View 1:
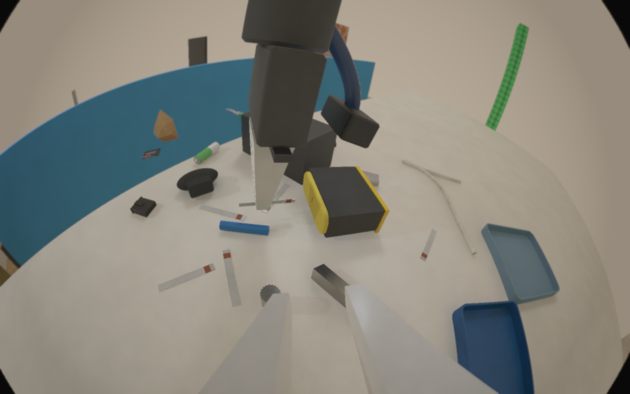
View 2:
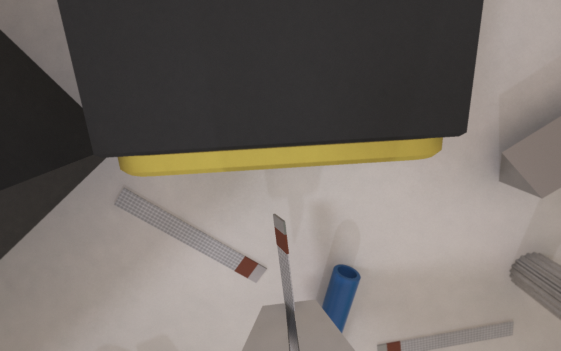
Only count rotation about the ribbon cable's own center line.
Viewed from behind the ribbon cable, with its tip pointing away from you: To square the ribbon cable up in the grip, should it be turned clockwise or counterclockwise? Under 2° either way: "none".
counterclockwise
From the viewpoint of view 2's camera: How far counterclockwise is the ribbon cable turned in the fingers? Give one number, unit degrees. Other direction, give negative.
21
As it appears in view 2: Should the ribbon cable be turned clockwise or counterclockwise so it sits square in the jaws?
clockwise
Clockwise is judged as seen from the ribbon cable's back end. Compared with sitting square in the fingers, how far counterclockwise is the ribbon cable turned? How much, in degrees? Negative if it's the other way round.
-21
